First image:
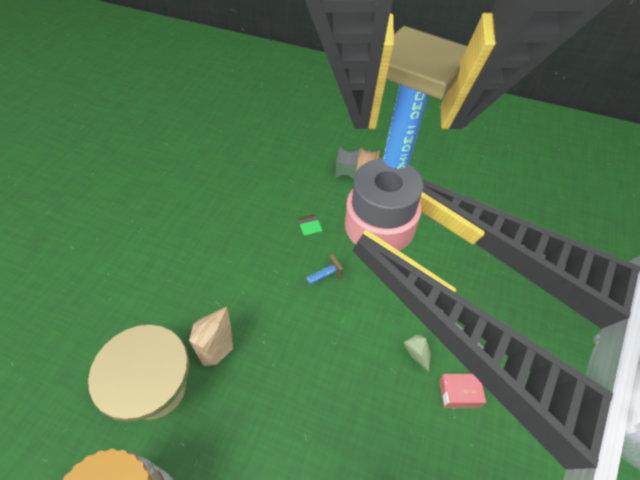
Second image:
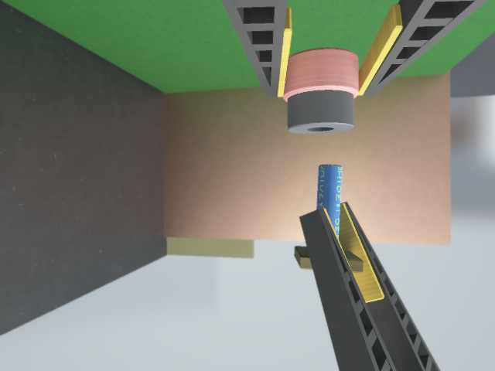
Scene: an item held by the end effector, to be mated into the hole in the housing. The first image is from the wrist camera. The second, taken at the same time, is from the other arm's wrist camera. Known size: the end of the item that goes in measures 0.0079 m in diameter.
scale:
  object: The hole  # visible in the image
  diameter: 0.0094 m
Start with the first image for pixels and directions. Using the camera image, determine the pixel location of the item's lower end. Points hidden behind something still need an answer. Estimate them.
[396, 160]

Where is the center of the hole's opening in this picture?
[388, 181]

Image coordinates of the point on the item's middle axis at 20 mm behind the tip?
[410, 103]

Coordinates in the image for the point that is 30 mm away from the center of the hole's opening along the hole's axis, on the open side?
[404, 104]

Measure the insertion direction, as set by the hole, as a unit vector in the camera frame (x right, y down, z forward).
[-0.01, 0.60, 0.80]

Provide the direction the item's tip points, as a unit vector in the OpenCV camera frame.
[-0.05, 0.63, 0.78]

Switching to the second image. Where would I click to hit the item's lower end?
[330, 165]

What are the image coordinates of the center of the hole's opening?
[320, 129]

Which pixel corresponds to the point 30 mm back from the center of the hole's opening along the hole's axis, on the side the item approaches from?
[320, 215]

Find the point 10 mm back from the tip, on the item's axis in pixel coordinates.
[328, 194]

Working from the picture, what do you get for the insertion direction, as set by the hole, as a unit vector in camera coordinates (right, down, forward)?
[-0.01, -1.00, 0.00]

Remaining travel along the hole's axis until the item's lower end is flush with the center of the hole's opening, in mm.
13 mm

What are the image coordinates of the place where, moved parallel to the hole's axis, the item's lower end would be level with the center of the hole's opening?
[330, 128]

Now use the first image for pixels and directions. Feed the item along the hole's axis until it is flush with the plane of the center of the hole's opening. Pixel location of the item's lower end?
[390, 189]

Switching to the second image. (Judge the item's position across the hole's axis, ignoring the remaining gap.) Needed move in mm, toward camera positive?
-1 mm

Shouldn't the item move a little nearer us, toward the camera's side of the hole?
No

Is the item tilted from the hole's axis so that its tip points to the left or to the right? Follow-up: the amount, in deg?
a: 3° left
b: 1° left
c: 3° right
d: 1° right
c

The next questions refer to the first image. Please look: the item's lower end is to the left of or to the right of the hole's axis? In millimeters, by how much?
right, 1 mm
